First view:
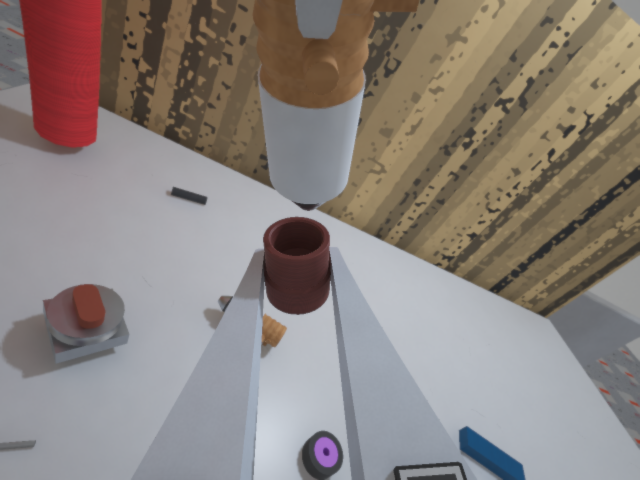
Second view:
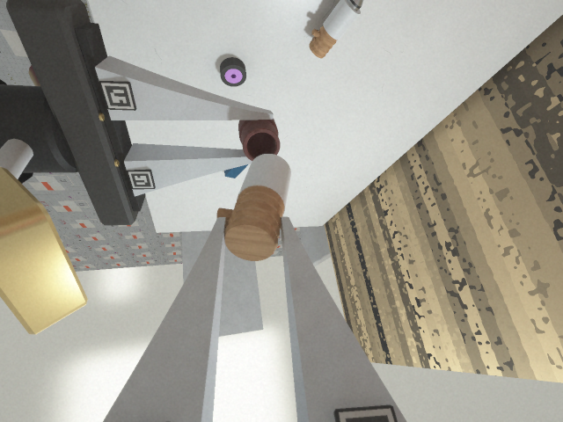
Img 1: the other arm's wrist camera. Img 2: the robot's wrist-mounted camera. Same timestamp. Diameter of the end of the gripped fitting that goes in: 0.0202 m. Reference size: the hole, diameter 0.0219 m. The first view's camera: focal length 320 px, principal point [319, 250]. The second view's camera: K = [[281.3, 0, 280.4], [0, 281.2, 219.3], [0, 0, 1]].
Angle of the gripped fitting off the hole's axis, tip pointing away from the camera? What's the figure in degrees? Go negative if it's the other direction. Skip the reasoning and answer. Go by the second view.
5
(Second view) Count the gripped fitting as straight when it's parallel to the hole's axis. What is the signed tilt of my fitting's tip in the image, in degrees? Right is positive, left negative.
16°
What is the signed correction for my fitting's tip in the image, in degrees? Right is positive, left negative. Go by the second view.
-16°
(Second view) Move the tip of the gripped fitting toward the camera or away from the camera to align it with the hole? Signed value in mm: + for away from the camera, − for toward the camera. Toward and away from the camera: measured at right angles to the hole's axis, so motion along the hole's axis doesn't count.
-7
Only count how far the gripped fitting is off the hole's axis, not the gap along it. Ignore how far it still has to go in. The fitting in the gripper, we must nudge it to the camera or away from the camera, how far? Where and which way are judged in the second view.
To the camera, 7 mm.
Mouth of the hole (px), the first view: [296, 236]
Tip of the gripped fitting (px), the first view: [308, 202]
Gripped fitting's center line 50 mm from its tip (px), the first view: [311, 87]
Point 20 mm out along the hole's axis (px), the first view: [295, 196]
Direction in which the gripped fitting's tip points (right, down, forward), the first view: [-0.05, 0.51, 0.86]
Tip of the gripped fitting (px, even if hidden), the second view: [273, 160]
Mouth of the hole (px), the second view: [261, 146]
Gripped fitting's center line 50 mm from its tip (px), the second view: [261, 201]
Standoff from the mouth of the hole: 12 mm
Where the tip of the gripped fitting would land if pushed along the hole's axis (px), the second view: [271, 152]
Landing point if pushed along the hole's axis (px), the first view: [308, 224]
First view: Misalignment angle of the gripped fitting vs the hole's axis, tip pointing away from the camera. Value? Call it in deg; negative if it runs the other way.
16
